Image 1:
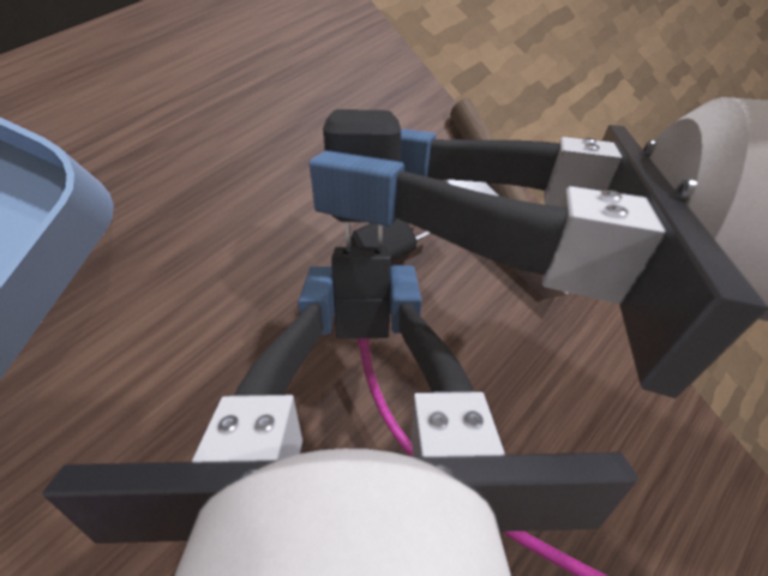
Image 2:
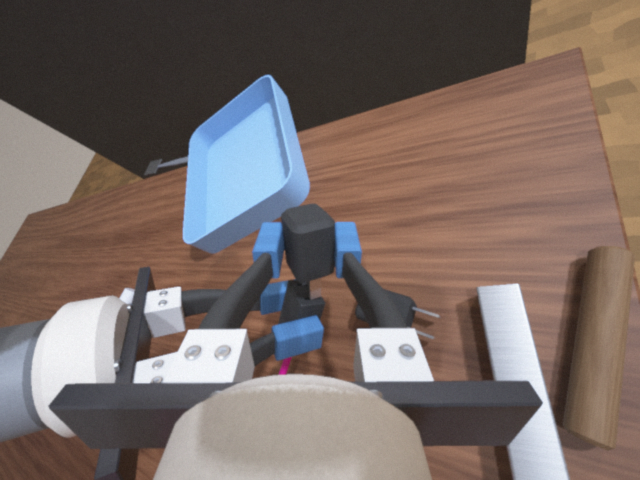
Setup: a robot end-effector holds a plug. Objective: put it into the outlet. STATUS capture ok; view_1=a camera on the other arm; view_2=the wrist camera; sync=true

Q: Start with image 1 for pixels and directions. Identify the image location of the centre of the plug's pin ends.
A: (364, 247)
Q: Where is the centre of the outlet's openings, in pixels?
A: (361, 251)
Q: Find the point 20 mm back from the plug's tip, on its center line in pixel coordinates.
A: (363, 202)
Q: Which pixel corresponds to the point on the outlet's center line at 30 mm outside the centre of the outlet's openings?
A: (359, 173)
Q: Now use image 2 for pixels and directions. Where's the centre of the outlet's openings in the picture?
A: (306, 290)
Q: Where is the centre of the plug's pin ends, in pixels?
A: (311, 290)
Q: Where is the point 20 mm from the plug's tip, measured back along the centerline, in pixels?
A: (309, 262)
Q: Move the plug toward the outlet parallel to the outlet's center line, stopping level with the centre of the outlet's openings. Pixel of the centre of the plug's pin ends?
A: (310, 291)
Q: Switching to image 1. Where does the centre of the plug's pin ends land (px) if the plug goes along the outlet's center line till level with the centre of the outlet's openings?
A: (364, 249)
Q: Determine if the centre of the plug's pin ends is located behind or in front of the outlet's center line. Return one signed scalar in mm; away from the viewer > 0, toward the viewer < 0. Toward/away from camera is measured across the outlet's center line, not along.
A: +2.3
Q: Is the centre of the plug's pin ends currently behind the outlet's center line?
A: Yes
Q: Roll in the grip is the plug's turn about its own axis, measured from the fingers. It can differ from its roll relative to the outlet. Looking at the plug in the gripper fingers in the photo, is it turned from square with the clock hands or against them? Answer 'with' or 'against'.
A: against
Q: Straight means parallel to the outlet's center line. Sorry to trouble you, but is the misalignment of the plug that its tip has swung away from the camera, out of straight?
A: Yes
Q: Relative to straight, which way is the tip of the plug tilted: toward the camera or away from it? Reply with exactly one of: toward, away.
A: away
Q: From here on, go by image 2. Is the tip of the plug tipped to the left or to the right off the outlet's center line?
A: Right
